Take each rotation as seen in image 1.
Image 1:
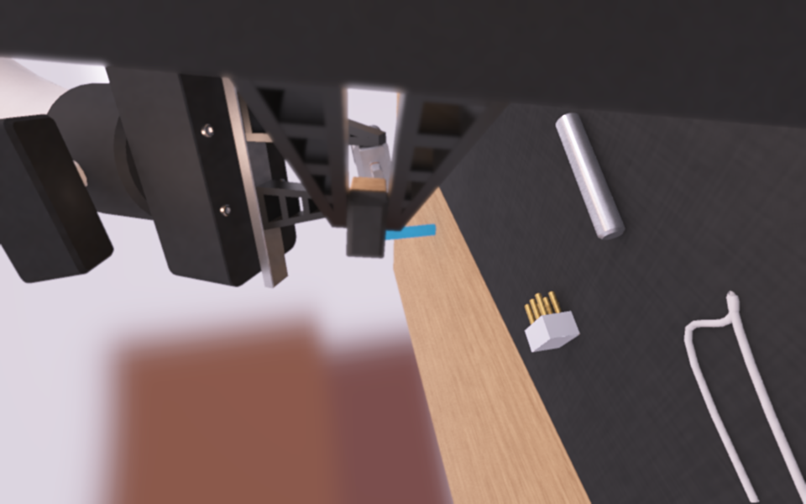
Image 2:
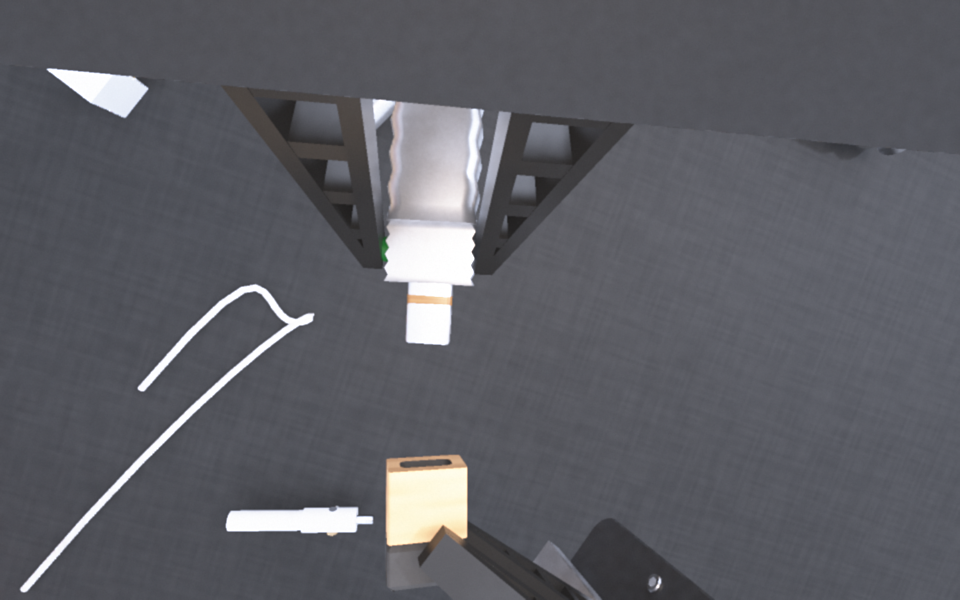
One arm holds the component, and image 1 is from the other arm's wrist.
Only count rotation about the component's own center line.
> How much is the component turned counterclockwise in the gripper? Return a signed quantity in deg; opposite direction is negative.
8
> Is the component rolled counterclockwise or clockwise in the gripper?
Counterclockwise
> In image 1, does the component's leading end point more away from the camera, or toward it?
Toward
